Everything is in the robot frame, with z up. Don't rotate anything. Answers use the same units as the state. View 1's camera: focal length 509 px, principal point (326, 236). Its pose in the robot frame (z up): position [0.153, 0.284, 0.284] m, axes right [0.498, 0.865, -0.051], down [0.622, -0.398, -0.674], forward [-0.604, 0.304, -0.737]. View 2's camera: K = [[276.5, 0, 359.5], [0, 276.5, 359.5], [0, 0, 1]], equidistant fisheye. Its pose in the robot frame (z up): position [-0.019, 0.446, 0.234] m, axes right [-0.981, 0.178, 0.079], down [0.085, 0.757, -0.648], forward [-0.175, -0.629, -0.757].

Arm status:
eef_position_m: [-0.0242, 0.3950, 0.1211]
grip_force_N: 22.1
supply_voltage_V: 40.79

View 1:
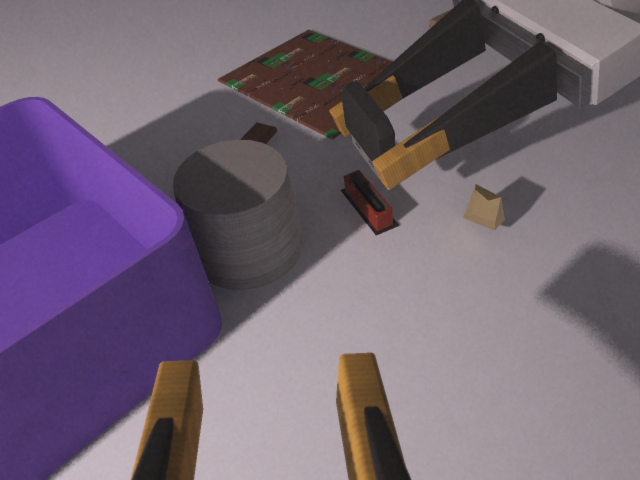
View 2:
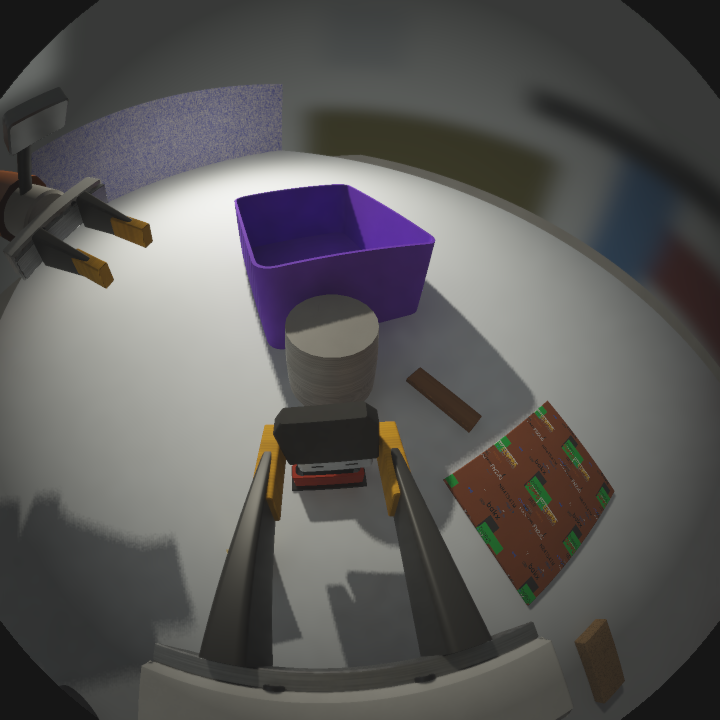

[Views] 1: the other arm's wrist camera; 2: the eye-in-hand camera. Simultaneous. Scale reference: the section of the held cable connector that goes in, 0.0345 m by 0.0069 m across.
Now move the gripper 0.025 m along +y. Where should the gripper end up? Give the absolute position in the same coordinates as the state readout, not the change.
[-0.0242, 0.4200, 0.1211]
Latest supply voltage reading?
40.79 V
